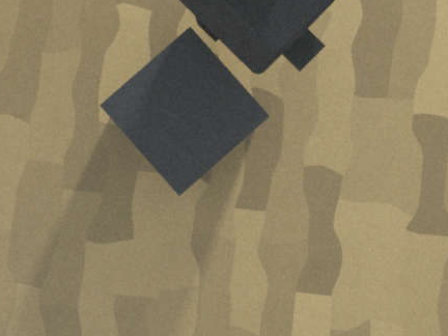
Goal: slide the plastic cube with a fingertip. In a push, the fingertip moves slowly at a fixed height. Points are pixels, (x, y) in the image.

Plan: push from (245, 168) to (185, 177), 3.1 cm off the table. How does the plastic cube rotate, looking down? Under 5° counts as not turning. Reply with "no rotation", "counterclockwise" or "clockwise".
clockwise
